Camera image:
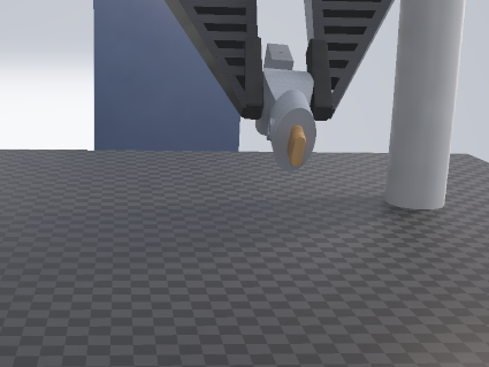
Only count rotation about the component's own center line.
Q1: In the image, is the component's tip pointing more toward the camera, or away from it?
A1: Toward
